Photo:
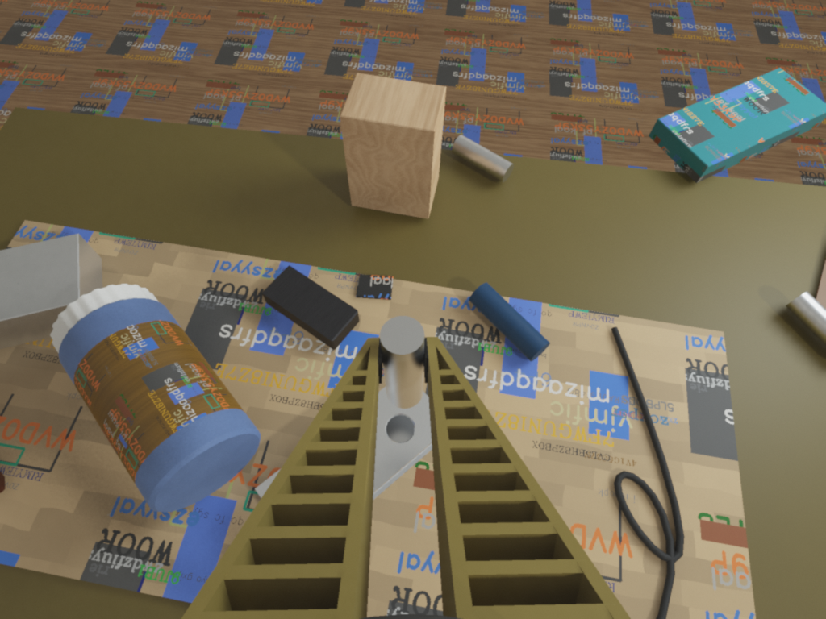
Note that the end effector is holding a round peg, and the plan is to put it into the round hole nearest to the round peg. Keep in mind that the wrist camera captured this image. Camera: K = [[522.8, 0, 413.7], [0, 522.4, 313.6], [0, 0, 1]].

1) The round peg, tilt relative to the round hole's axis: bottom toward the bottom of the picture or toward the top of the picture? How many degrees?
down, 5 degrees

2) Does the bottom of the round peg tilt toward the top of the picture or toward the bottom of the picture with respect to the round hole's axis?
down

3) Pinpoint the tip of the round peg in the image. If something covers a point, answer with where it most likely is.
(404, 391)

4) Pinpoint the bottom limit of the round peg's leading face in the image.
(404, 408)

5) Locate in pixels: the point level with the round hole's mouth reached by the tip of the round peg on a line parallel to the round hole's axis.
(404, 438)

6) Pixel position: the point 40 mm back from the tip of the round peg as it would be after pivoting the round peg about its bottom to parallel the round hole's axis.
(405, 352)

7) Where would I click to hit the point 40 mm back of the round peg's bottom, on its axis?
(402, 344)

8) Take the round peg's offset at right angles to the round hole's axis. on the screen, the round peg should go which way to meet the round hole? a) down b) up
b

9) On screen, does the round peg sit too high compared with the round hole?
No

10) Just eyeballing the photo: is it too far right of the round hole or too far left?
It's too far right.

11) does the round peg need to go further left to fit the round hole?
yes

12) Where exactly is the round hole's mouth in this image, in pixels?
(400, 428)

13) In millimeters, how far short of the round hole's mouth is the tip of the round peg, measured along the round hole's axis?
76.3 mm
